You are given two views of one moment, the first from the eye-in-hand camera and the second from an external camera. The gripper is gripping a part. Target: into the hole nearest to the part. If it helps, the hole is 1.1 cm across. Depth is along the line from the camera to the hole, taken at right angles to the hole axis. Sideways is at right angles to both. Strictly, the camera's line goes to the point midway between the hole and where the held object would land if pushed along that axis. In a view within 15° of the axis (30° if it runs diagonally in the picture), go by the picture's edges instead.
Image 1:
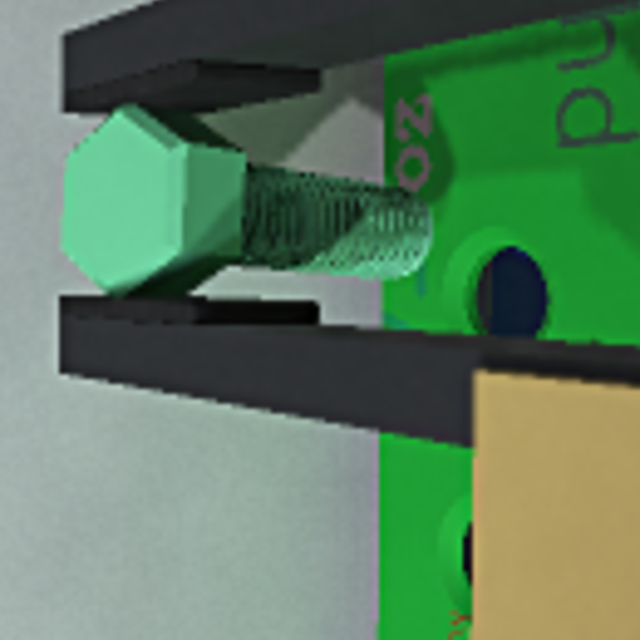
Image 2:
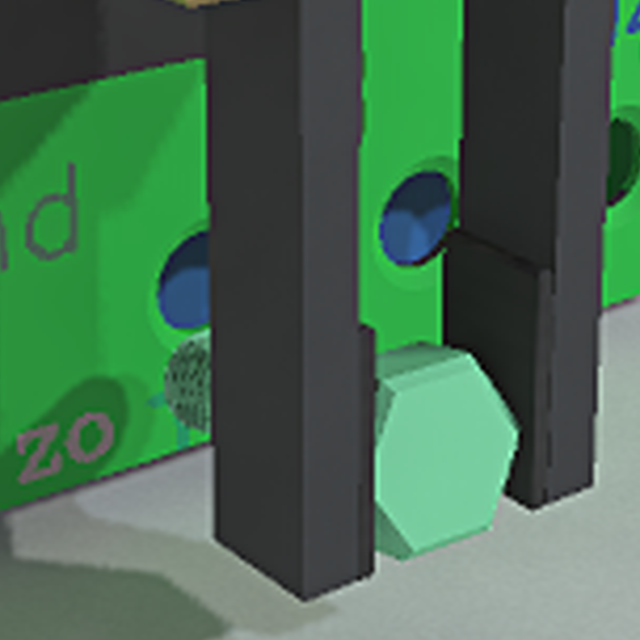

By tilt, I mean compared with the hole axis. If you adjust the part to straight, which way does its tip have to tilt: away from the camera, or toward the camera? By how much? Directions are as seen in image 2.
Toward the camera, 10 degrees

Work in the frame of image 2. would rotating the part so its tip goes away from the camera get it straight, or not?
no

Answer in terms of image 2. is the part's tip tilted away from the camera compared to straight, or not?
yes

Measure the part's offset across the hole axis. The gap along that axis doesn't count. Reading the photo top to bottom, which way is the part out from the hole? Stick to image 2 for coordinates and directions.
Toward the bottom

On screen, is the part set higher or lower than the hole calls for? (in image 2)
lower

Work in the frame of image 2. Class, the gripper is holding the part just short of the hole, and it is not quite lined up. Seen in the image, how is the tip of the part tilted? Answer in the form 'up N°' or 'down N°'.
down 7°

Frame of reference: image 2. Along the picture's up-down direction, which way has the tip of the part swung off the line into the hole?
Downward

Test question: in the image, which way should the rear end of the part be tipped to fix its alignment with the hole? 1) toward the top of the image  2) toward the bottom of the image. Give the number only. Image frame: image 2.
2

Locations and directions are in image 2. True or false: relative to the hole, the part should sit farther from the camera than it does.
True

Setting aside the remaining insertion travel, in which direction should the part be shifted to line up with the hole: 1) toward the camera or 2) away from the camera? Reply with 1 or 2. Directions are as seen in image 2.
2
